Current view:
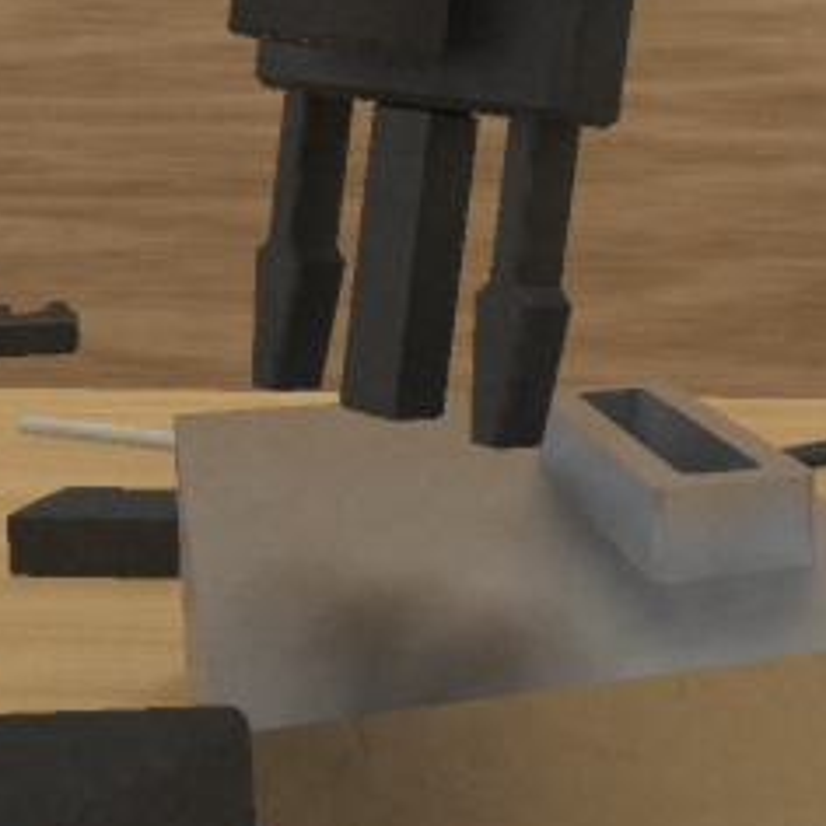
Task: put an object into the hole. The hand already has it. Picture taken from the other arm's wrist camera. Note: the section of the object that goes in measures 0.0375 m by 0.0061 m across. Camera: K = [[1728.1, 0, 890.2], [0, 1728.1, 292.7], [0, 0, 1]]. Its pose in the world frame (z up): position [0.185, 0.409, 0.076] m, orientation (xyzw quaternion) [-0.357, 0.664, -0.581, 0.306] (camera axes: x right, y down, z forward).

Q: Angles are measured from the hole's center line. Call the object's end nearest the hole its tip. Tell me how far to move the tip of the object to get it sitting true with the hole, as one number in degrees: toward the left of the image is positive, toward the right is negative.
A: -8°
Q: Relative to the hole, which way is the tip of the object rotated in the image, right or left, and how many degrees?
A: Left, 8 degrees
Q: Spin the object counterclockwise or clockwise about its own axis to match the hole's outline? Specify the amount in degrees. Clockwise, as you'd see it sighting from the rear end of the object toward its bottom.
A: clockwise, 34 deg
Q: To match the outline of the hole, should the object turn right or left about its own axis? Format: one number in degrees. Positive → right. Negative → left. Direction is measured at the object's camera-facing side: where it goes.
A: -34
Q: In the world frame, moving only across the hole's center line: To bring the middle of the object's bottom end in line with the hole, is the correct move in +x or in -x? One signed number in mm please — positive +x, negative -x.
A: -10.6
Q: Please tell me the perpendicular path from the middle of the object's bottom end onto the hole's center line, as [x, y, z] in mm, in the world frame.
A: [-10.6, -22.7, 0.0]
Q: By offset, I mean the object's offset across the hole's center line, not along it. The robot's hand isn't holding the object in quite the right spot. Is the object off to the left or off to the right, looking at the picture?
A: It's off to the left.
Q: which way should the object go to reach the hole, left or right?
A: right
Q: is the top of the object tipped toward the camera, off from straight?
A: no
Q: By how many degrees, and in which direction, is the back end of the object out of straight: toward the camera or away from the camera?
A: 3°, away from the camera
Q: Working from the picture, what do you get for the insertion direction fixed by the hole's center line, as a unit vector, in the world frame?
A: [0.00, 0.00, -1.00]
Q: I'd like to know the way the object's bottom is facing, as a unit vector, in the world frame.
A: [0.00, 0.15, -0.99]
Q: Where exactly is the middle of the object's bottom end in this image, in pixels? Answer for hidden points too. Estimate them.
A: [390, 414]
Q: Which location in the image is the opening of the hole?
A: [661, 426]
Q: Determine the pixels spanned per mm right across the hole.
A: 10.5
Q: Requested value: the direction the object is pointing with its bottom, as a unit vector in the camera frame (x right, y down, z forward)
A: [-0.13, 0.99, 0.05]
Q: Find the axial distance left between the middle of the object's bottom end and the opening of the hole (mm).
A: 1.8 mm
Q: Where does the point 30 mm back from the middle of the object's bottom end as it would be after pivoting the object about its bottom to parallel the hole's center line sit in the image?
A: [380, 92]
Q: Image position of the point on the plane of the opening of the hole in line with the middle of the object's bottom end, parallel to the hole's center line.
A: [391, 433]
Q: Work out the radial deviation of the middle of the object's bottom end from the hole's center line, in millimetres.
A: 25.1 mm
